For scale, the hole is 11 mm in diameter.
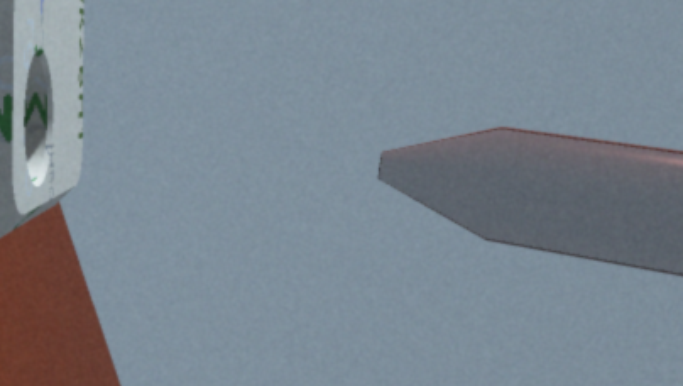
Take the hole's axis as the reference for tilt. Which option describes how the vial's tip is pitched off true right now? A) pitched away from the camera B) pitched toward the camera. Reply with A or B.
A

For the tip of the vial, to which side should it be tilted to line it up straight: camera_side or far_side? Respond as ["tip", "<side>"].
["tip", "camera_side"]

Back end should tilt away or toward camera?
away

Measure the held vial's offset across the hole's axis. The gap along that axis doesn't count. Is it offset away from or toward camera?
Away

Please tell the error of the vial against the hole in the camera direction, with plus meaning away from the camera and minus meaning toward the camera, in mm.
+14.9 mm

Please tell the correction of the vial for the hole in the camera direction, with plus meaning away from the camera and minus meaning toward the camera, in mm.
-14.9 mm

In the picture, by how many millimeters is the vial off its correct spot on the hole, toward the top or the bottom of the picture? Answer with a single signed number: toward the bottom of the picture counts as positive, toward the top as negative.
+3.3 mm

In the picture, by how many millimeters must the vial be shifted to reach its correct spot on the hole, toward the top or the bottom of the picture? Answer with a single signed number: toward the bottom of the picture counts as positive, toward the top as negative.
-3.3 mm

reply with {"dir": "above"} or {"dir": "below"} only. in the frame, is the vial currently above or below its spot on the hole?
{"dir": "below"}

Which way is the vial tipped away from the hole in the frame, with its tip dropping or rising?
rising
